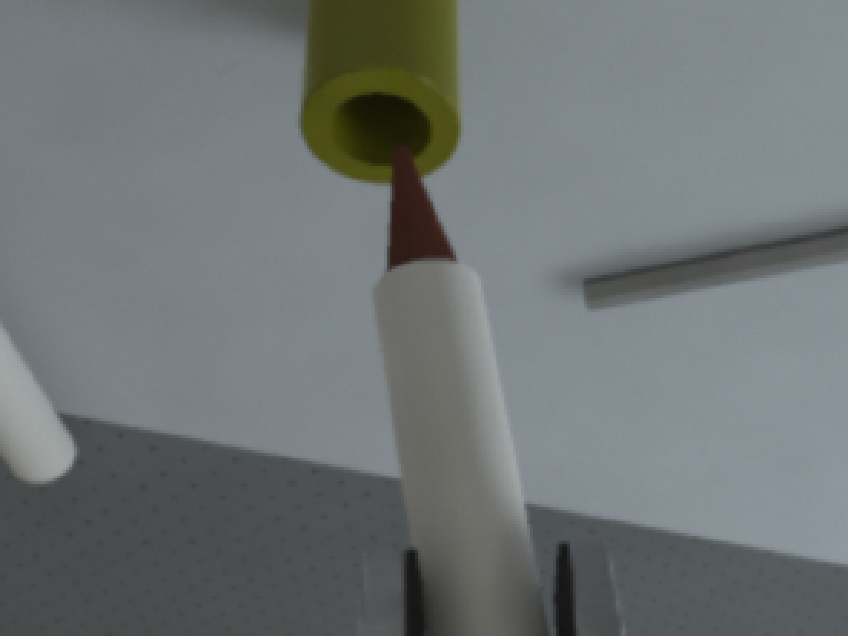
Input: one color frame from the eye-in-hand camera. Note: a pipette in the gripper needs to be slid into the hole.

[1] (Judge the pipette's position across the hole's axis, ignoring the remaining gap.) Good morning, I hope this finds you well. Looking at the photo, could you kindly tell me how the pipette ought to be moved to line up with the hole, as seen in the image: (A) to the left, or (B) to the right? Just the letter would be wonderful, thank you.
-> A

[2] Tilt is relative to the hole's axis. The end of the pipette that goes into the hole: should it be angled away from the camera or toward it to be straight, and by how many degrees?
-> Away from the camera, 11°

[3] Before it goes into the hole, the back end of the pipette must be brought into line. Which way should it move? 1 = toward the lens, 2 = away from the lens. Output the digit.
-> 1

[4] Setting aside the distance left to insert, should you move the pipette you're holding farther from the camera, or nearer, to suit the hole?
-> Farther

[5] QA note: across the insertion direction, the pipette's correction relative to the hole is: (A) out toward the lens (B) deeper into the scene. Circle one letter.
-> B

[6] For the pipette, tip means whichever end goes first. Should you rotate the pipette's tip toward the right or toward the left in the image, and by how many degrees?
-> Toward the right, 9°
